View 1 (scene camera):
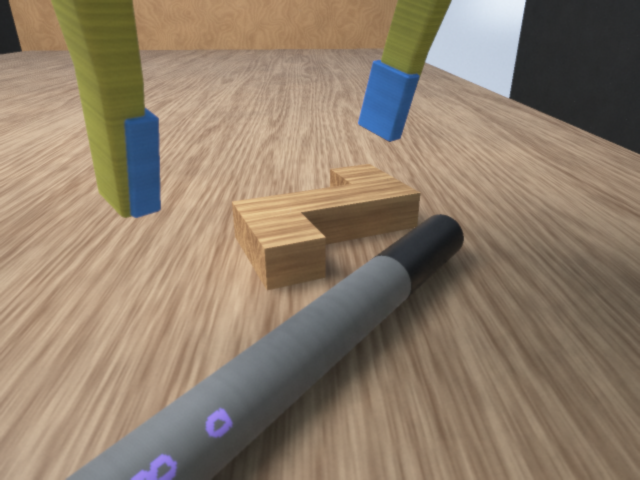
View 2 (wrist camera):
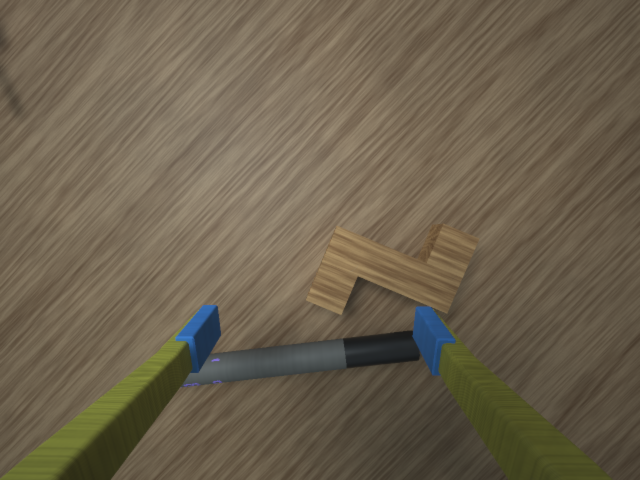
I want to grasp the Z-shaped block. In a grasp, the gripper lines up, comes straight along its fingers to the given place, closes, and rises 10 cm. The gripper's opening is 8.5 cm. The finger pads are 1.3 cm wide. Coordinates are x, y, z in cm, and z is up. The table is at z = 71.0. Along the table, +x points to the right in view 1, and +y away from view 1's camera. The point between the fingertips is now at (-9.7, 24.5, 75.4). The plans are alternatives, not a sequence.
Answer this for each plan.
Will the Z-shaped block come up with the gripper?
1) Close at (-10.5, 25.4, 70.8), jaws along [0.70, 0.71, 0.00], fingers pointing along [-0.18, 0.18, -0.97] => No.
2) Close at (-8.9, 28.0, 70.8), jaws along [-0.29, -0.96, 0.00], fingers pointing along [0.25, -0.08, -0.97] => No.
